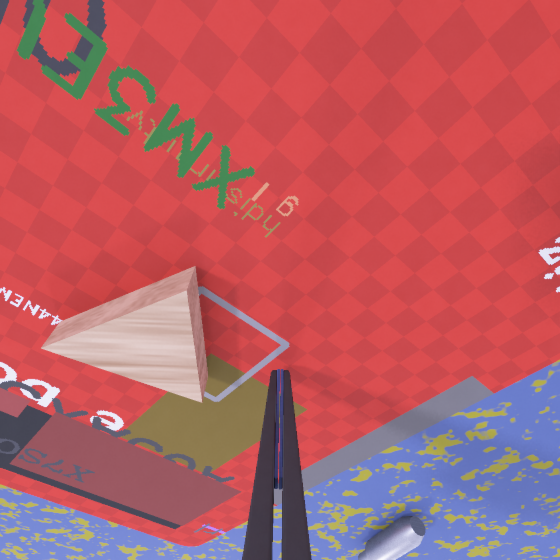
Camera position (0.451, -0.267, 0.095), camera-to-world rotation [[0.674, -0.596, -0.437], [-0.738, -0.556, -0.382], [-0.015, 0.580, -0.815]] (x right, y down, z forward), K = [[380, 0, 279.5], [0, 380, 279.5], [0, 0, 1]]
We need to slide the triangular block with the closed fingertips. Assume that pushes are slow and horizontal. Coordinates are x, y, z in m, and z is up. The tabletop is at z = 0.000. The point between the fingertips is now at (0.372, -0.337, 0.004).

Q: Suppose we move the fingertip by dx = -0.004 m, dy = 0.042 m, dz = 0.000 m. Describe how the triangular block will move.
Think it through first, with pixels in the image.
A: The push goes from (280, 374) to (173, 319).
In the image, it goes mostly left.
The center of mass is at (149, 337). Projected to the push's height, it's at (151, 333).
The push's line passes above the center of mass.
Pushing left, above the center of mass, turns it counterclockwise.
Answer: It slides, and turns counterclockwise by about 15° (seen from above).
